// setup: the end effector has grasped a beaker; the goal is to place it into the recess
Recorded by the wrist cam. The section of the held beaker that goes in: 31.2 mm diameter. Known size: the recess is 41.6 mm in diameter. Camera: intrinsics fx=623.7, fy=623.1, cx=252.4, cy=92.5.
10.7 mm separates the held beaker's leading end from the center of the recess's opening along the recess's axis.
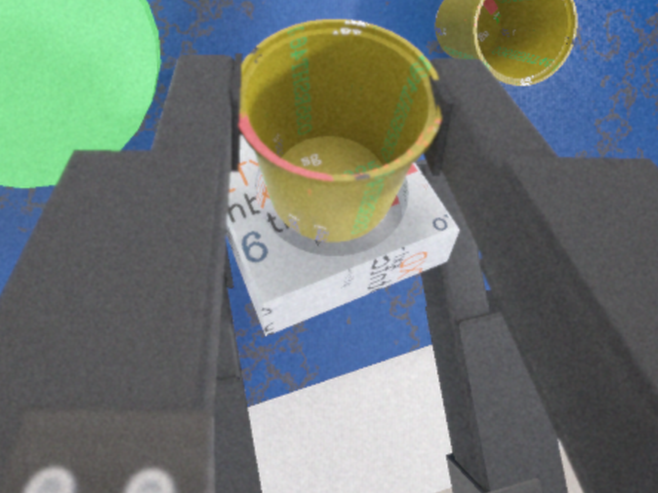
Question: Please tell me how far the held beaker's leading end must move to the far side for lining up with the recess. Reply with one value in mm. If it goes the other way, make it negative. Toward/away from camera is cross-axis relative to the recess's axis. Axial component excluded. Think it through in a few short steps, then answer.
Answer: Leading end at x=330, y=185, recess at x=330, y=185
Gap along the axis ≈ 10.7 mm
Pushed straight in, it lands at x=328, y=206
Its miss has a component of 21.4 px to the near side
Scale that way ≈ 3.24 px/mm
Offset = 21.4 / 3.24 = 6.6 mm
So: 6.6
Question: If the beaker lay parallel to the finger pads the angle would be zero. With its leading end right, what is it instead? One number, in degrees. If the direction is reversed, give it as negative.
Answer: 4
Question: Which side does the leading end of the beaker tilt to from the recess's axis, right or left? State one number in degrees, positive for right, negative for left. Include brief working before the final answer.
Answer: Leading end at x=330, y=185
30 mm back along its center line: x=334, y=112
If it were straight, that would be at x=333, y=112
The difference has a component of 0.9 px right
At about 4.67 px/mm, that's 0.9 / 4.67 = 0.2 mm
Its rear end leans asin(0.2 / 30) = 0° that way
So: 0
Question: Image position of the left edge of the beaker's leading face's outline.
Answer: x=268, y=180
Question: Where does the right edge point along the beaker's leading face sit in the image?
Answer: x=392, y=190
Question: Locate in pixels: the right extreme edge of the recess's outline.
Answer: x=408, y=190
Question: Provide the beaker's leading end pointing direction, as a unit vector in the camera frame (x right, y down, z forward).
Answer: [0.06, 0.64, 0.77]
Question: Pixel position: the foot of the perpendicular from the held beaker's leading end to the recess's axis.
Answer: x=332, y=163
